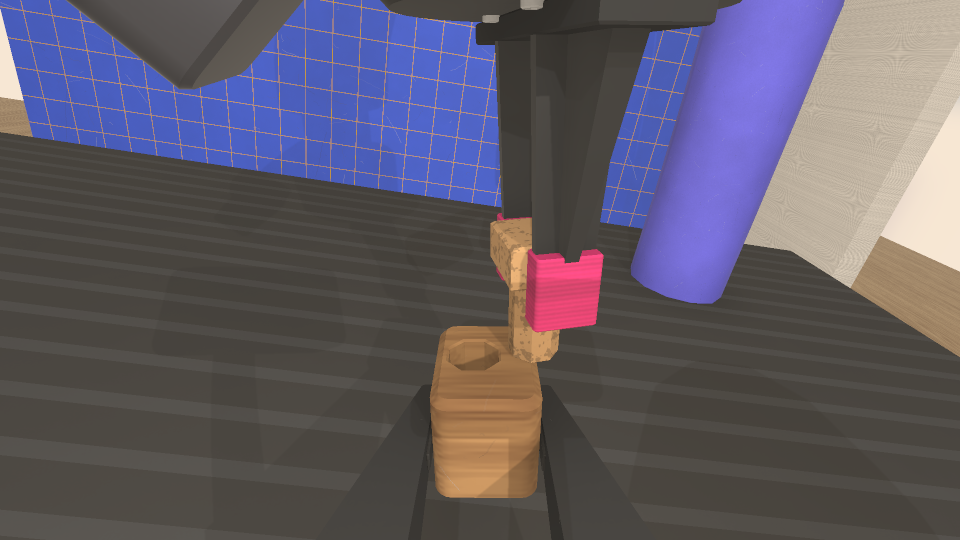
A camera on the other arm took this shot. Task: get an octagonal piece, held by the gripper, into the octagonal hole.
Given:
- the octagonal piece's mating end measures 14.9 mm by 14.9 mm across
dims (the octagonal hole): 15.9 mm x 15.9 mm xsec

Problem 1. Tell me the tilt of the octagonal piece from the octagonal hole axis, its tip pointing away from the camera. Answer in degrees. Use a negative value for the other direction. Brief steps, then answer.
If it were straight, the octagonal piece would be seen about 56° from end-on
It's seen about 54° from end-on
Its back end leans 56 - 54 = 2° closer to the camera, so its tip points farther from the camera
=> 2
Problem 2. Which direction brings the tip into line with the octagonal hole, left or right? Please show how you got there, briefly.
Tip at (532, 348), octagonal hole at (473, 353)
Gap along the axis ≈ 0.4 mm
Pushed straight in, it lands at (532, 349)
Its miss has a component of 58.7 px right
Scale that way ≈ 3.11 px/mm
Offset = 58.7 / 3.11 = 18.9 mm
=> left
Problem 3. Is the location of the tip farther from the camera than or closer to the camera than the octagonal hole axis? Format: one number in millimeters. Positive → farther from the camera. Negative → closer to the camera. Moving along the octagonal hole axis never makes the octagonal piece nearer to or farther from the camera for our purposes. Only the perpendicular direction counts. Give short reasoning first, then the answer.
Tip at (532, 348), octagonal hole at (473, 353)
Gap along the axis ≈ 0.4 mm
Pushed straight in, it lands at (532, 349)
Its miss has a component of 6.0 px farther from the camera
Scale that way ≈ 1.79 px/mm
Offset = 6.0 / 1.79 = 3.4 mm
=> 3.4
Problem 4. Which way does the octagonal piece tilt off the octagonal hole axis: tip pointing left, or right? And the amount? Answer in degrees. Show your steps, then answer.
Tip at (532, 348)
10 mm back along its center line: (533, 322)
If it were straight, that would be at (533, 321)
The difference has a component of 0.0 px right
At about 3.2 px/mm, that's 0.0 / 3.2 = 0.0 mm
Its back end leans asin(0.0 / 10) = 0° that way
=> 0°
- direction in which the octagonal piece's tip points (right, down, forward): [0.01, 0.89, 0.45]
